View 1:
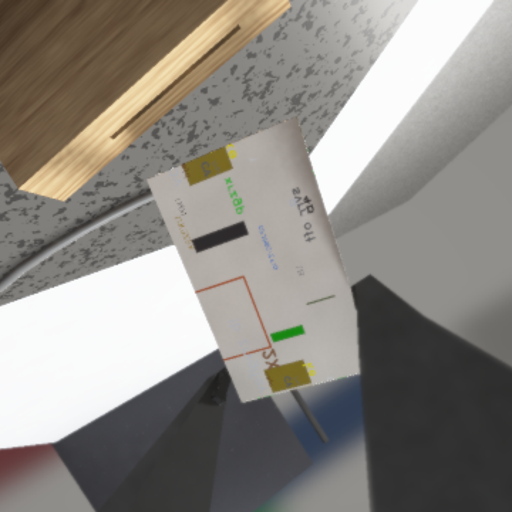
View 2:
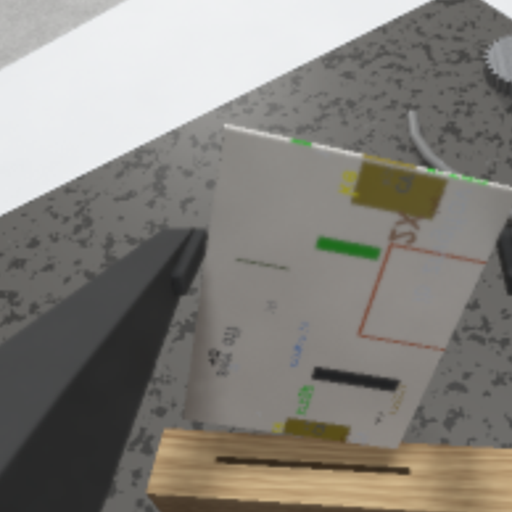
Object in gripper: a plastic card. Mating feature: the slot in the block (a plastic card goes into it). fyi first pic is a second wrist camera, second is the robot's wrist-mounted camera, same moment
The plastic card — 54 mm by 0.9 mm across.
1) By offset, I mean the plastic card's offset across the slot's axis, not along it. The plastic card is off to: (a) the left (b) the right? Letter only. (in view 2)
a
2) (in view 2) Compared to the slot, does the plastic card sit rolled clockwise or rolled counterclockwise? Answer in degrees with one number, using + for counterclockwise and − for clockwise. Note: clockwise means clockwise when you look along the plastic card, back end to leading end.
4
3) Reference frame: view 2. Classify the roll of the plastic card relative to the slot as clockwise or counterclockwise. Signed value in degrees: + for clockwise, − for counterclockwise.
-4
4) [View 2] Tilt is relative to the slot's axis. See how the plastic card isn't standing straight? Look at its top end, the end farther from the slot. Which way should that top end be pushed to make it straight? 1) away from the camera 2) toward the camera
2
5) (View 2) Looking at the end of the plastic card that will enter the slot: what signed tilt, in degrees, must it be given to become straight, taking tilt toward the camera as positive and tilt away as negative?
-5°
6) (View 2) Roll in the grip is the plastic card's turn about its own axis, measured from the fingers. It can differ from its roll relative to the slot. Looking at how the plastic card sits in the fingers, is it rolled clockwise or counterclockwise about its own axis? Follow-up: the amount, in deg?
counterclockwise, 1°
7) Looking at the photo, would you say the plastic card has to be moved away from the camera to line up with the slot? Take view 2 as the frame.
Yes
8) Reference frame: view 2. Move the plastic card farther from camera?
Yes
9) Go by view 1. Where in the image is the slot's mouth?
[172, 85]
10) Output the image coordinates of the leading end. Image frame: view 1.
[218, 149]
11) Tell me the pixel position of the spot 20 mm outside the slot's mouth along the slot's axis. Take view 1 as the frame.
[206, 137]
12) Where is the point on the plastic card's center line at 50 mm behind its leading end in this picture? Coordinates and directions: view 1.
[272, 296]
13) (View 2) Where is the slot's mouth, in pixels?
[312, 465]
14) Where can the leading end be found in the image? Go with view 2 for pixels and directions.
[292, 433]
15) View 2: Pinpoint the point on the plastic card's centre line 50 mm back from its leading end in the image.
[335, 297]
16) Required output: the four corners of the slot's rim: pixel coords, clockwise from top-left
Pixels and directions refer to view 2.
[217, 456], [409, 467], [409, 475], [215, 463]
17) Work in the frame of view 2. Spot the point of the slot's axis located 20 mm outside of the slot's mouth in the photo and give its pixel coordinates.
[304, 435]
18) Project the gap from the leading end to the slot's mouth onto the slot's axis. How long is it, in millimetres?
26.5 mm
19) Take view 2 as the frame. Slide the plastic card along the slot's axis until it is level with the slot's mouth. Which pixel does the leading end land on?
[304, 473]
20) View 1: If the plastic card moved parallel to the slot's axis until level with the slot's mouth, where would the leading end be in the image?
[172, 77]
